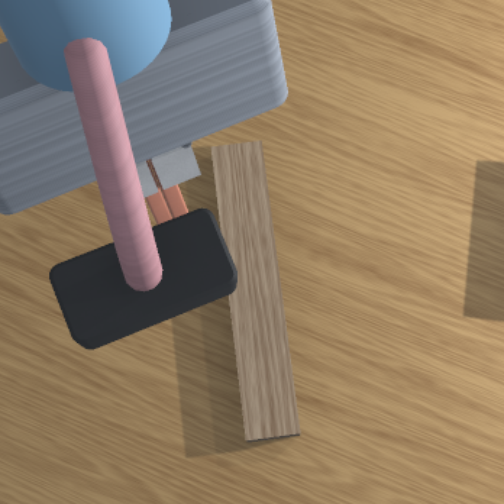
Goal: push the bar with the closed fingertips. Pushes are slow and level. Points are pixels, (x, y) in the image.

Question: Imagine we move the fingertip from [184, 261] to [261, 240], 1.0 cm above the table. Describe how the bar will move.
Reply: It slides, and turns clockwise by about 20° (seen from above).
